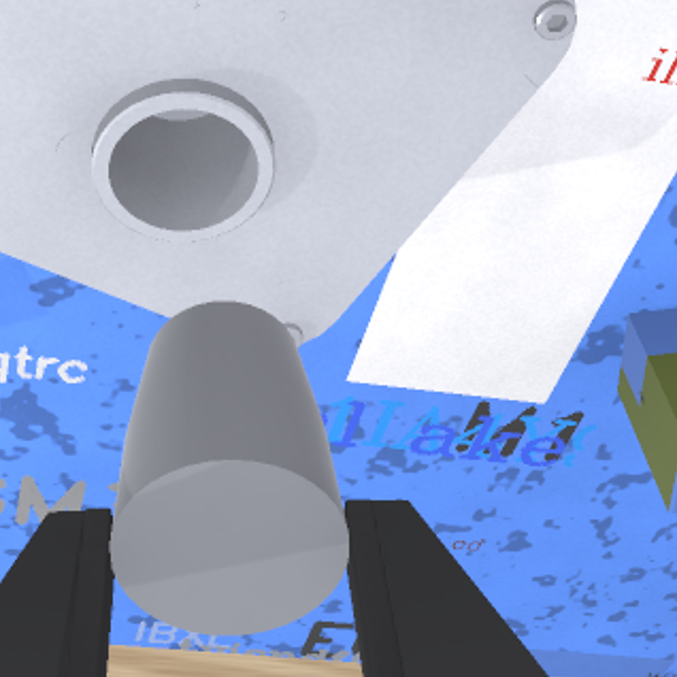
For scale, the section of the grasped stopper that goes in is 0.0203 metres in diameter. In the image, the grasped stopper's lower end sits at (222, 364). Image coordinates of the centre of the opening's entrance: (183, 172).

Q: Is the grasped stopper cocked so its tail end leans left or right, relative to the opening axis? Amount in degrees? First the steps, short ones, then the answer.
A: Leading end at (222, 364)
20 mm back along its center line: (227, 487)
If it were straight, that would be at (233, 511)
The difference has a component of 4.7 px left
At about 10.32 px/mm, that's 4.7 / 10.32 = 0.5 mm
Its tail end leans asin(0.5 / 20) = 1° that way, so its leading end points right
So: 1 degree left
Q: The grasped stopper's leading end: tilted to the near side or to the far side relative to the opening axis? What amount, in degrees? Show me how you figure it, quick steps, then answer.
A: If it were straight, the grasped stopper would be seen about 46° from end-on
It's seen about 36° from end-on
Its tail end leans 46 - 36 = 10° to the near side, so its leading end points to the far side
So: 10 degrees to the far side
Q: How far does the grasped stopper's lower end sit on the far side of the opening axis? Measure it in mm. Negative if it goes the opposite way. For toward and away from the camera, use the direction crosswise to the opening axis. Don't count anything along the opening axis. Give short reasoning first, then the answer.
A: Leading end at (222, 364), opening at (183, 172)
Gap along the axis ≈ 39.8 mm
Pushed straight in, it lands at (208, 156)
Its miss has a component of 14.8 px to the near side
Scale that way ≈ 5.92 px/mm
Offset = 14.8 / 5.92 = 2.5 mm
So: -2.5
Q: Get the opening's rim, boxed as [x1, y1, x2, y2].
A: [108, 109, 258, 230]
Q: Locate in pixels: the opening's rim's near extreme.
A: (179, 109)
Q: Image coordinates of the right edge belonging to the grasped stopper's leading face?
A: (298, 361)
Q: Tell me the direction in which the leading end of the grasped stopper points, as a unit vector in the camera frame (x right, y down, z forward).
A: [-0.01, -0.51, 0.86]
